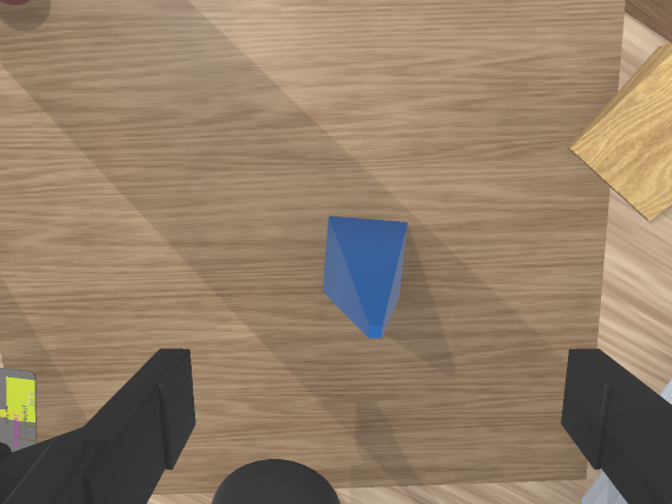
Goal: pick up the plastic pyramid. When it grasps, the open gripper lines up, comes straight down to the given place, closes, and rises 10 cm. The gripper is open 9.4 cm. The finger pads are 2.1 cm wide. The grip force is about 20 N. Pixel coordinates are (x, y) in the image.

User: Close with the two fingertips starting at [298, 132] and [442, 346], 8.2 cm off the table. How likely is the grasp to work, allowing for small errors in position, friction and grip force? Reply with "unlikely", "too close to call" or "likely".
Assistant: unlikely
